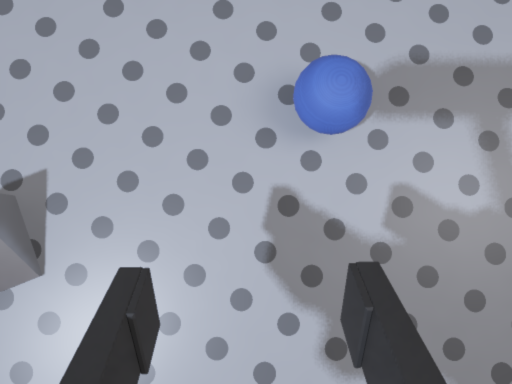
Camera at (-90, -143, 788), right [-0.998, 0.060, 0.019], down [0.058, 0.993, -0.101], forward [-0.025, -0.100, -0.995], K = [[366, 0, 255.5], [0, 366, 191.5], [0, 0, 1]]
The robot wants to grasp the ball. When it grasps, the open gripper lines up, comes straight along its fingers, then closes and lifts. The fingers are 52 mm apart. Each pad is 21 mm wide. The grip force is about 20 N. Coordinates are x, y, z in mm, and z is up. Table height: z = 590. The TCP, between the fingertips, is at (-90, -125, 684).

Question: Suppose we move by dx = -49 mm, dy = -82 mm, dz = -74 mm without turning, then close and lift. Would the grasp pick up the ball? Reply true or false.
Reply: true
